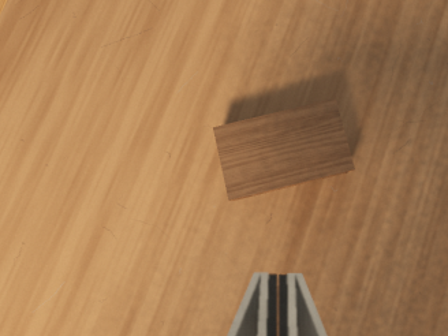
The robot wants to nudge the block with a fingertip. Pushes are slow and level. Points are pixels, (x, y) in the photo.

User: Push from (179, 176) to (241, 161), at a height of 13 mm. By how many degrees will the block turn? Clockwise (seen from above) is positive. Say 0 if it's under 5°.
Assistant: 0
